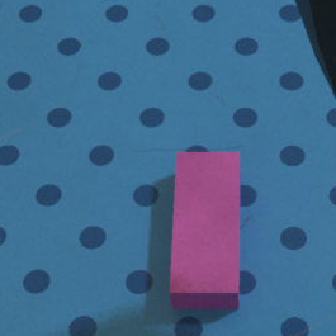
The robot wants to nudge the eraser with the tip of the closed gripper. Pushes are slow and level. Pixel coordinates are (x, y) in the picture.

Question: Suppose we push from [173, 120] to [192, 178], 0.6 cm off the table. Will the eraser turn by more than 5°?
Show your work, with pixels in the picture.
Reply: In the picture, it goes mostly down.
The center of mass is at [206, 228].
The push's line passes through the center of mass.
Pushing down, through the center of mass, slides it with almost no turn.
Answer: No
